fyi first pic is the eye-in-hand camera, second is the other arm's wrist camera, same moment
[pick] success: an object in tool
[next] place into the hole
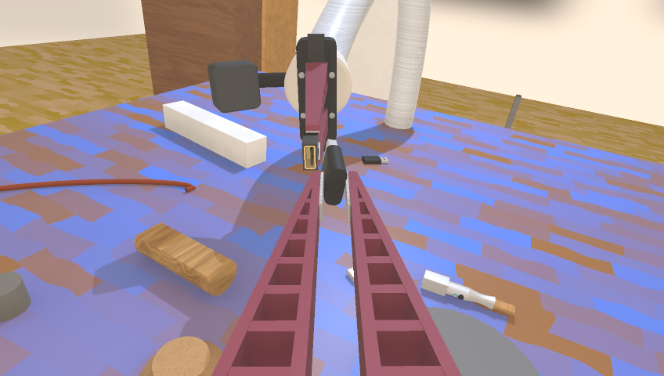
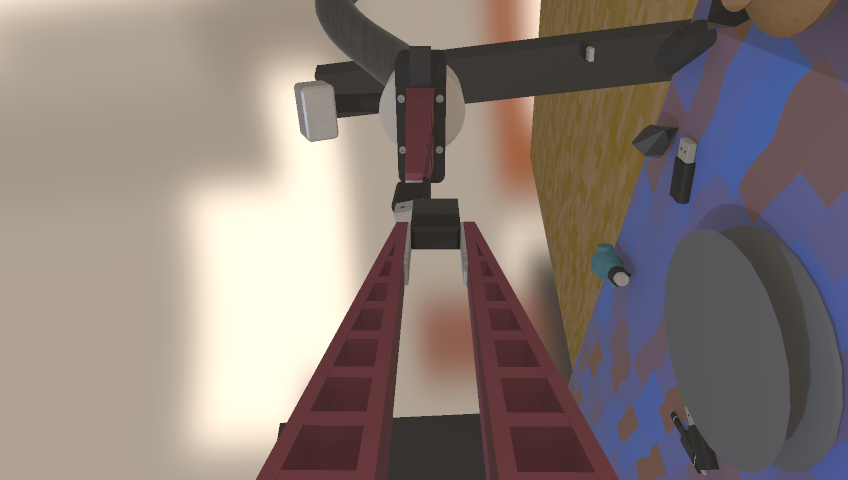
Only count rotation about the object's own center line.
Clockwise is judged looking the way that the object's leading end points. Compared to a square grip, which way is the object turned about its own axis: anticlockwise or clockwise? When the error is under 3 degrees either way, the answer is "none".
Clockwise
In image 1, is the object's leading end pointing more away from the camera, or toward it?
Away
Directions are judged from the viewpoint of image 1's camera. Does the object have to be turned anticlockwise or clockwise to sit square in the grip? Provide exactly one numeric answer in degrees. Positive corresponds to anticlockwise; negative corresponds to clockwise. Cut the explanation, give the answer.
12
